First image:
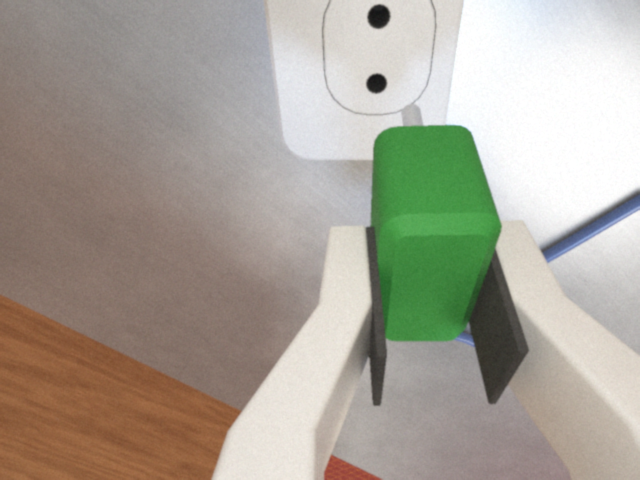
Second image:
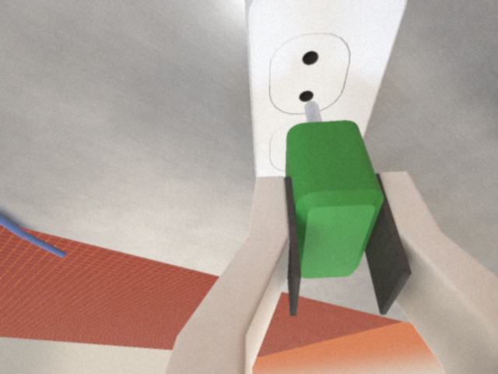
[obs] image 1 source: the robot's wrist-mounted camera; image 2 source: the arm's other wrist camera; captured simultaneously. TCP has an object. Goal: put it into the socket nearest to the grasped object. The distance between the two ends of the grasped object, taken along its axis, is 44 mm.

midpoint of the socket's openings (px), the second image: [308, 78]
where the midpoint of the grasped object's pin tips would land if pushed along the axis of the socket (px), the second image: [292, 60]
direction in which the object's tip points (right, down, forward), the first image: [0.03, -0.75, 0.66]
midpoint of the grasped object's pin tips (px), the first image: [406, 145]
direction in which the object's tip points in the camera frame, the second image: [-0.02, -0.76, 0.66]
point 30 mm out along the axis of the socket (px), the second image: [322, 132]
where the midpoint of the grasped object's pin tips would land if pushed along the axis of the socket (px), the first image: [399, 82]
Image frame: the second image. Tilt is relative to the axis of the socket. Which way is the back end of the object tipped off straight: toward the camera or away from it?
The back end is tipped toward the camera.
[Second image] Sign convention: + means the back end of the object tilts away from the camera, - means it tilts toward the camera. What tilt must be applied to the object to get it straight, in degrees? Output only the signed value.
+7
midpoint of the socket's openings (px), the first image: [377, 51]
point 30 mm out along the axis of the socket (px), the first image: [379, 96]
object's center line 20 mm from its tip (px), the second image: [318, 175]
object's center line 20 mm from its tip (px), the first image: [415, 202]
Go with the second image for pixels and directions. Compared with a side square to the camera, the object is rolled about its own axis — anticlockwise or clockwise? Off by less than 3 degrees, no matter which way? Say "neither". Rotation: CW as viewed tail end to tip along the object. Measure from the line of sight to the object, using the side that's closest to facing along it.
clockwise
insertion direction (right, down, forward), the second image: [-0.07, -0.82, 0.56]
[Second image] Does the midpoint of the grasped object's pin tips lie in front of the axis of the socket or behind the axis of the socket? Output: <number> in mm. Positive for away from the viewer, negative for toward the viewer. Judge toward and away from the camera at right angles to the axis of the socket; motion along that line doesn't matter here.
-10.8
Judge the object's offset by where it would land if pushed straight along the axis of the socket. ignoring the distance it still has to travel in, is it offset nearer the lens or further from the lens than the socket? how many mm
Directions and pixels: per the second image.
nearer the lens, 10.8 mm
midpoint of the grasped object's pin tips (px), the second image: [308, 130]
